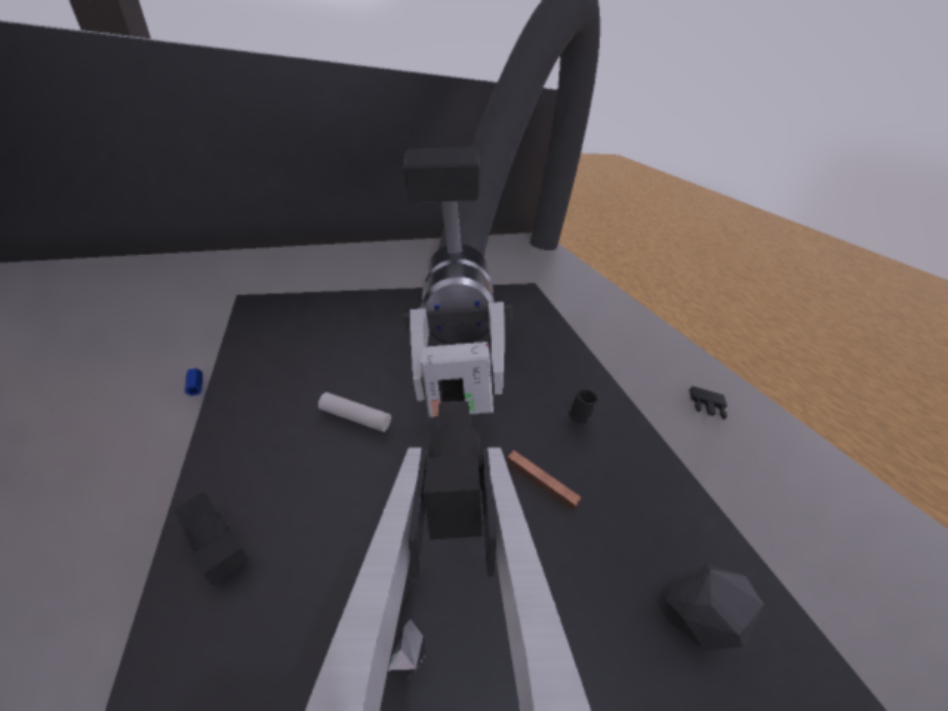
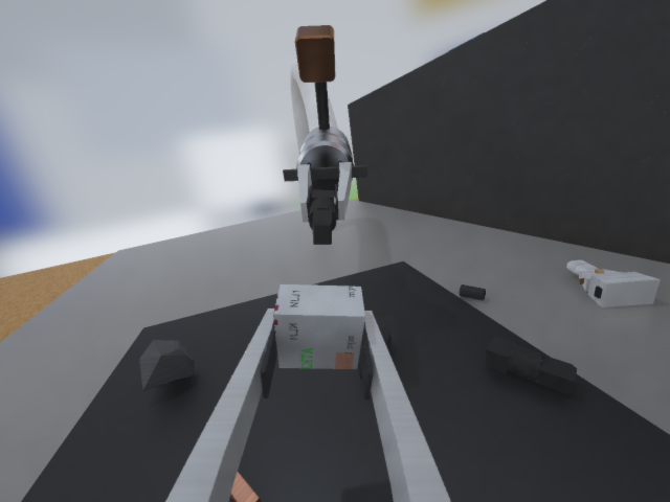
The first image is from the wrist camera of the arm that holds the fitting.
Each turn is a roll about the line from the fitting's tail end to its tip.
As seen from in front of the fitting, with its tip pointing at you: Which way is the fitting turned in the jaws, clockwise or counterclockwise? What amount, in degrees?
4° clockwise
